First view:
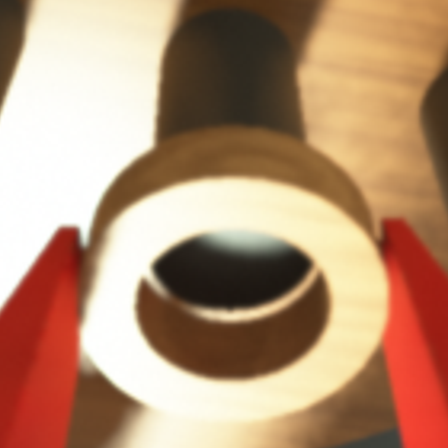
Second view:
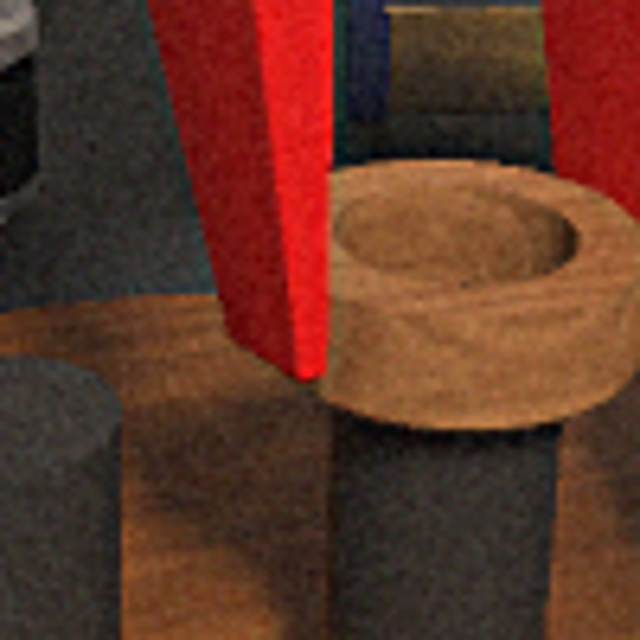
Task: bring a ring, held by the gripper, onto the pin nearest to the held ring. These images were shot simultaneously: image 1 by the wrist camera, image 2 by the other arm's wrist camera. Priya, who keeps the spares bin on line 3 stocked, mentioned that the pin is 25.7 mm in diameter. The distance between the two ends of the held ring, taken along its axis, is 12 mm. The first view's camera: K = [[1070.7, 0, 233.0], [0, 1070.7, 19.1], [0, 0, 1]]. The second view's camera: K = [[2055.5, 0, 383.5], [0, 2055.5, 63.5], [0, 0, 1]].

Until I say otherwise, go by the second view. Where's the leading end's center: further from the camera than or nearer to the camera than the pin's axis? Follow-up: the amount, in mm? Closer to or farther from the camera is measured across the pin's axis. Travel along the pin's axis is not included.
0 mm
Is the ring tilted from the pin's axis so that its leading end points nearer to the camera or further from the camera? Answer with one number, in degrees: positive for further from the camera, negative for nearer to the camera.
0
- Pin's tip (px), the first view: [231, 244]
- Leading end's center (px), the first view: [231, 248]
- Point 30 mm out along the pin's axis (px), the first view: [234, 404]
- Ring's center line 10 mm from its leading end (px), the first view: [232, 295]
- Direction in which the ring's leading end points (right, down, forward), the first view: [-0.02, -0.45, 0.89]
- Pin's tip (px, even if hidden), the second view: [450, 345]
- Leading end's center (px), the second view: [450, 336]
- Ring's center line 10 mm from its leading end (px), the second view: [455, 253]
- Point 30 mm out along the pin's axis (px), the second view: [465, 88]
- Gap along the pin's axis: 1 mm
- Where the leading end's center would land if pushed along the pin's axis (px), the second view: [449, 345]
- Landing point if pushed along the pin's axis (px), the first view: [230, 243]
